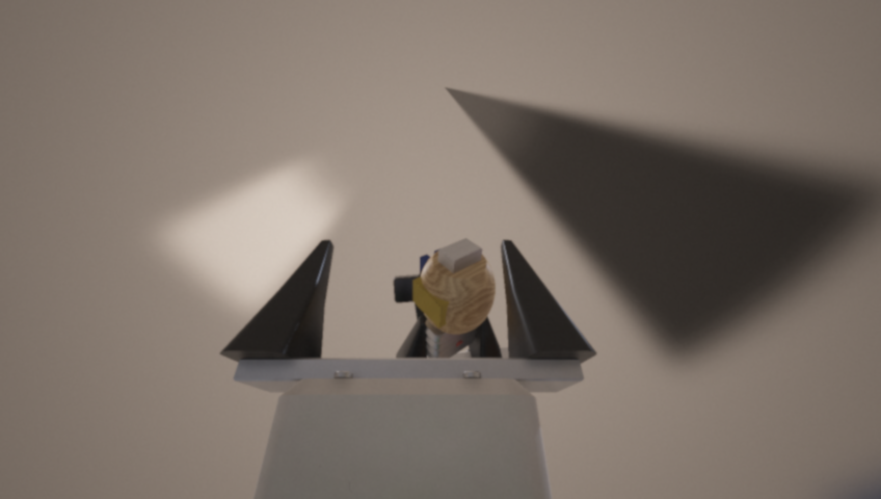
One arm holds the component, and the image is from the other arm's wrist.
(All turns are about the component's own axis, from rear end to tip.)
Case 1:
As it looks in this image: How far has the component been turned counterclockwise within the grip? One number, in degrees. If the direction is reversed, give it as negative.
29
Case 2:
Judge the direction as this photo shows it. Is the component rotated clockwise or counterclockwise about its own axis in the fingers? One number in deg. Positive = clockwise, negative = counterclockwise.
-29
